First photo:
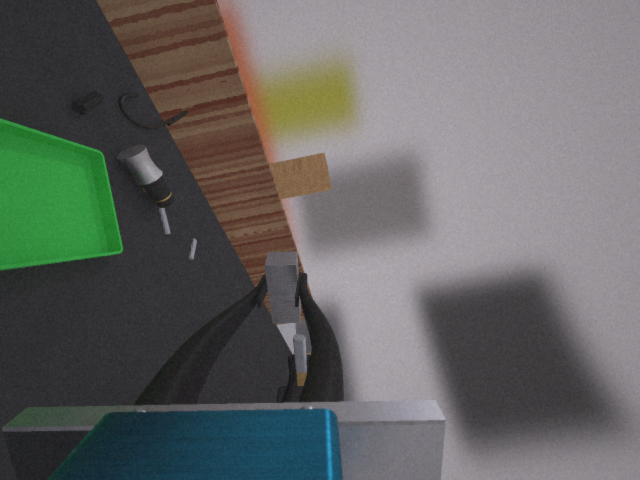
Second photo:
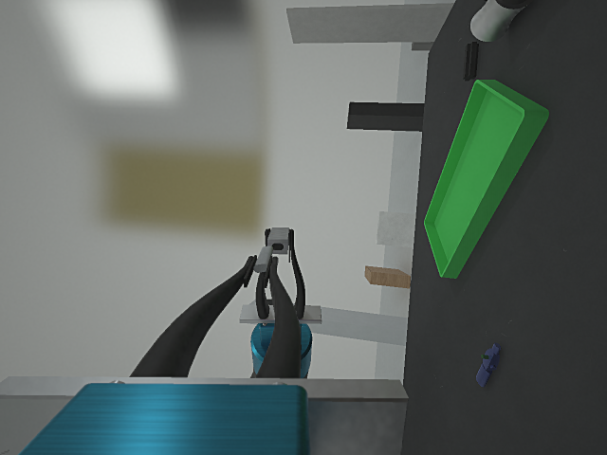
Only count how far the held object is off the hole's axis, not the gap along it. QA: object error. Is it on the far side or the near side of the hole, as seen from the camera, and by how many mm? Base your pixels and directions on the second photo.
Near side, 5 mm
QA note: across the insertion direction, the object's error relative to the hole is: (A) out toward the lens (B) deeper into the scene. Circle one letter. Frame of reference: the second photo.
A
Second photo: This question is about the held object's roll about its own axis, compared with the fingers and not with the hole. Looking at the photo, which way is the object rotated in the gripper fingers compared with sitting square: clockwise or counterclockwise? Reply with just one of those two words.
counterclockwise
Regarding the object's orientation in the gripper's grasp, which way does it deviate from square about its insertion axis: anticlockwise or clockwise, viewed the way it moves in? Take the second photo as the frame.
Anticlockwise
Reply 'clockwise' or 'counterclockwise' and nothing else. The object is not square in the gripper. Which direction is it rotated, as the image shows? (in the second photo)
counterclockwise
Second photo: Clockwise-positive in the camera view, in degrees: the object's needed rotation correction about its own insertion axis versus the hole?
10°
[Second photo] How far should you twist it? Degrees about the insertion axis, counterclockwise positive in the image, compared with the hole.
-10
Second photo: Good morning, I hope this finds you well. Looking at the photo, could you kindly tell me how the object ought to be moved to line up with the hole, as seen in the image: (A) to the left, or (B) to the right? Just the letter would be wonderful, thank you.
B
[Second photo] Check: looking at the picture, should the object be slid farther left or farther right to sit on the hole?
Farther right
